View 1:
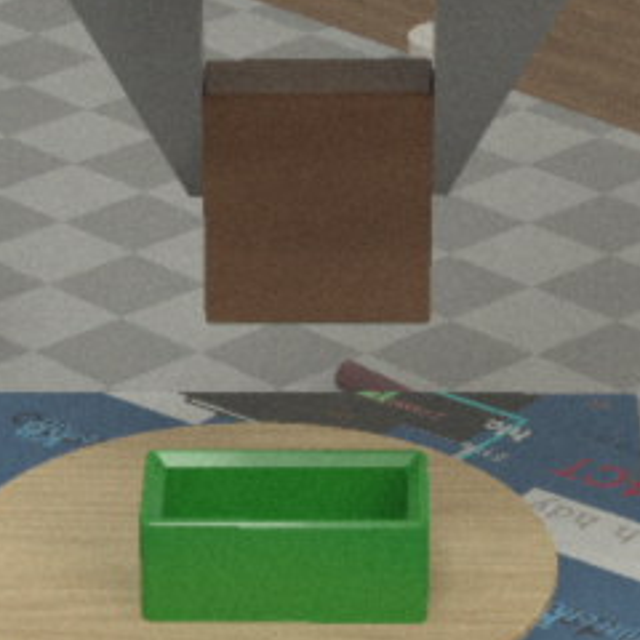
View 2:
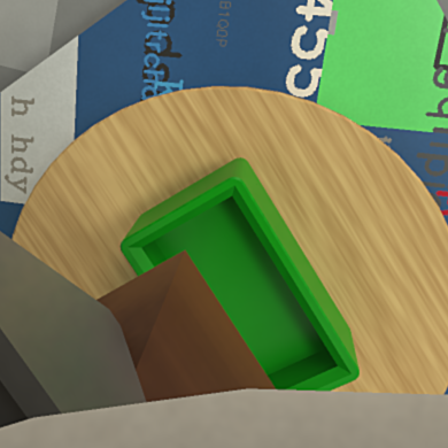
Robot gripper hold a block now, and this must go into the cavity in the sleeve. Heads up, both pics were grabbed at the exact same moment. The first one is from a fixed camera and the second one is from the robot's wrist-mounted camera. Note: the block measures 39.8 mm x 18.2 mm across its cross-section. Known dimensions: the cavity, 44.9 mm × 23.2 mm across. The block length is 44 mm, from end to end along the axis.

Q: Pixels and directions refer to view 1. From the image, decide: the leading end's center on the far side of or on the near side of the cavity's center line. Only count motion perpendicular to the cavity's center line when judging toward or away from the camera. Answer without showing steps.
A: Far side
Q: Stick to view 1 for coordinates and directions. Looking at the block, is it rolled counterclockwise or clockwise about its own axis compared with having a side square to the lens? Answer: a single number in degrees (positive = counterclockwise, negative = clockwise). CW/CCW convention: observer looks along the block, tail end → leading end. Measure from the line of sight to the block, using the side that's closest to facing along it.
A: 0
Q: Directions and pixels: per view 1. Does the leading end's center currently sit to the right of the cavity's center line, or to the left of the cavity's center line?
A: Right
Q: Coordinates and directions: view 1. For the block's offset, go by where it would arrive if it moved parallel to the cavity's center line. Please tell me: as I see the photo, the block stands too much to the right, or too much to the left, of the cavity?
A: Too much to the right
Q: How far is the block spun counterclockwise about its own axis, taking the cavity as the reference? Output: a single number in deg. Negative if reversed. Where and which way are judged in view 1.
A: 0
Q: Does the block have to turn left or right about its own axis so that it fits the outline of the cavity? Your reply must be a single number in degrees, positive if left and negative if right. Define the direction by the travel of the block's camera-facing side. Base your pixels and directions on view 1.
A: 0
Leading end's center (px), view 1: (317, 304)
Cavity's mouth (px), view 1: (285, 485)
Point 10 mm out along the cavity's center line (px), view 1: (284, 436)
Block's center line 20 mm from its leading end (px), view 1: (317, 201)
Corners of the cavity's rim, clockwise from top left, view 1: (166, 456), (407, 457), (408, 515), (160, 513)
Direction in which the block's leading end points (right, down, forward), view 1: [0.04, 0.88, 0.48]
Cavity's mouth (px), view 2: (238, 310)
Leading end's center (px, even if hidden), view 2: (203, 371)
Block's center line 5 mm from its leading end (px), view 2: (200, 386)
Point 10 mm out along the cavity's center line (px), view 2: (235, 330)
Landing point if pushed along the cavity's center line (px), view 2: (221, 290)
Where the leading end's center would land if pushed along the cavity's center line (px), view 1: (317, 483)
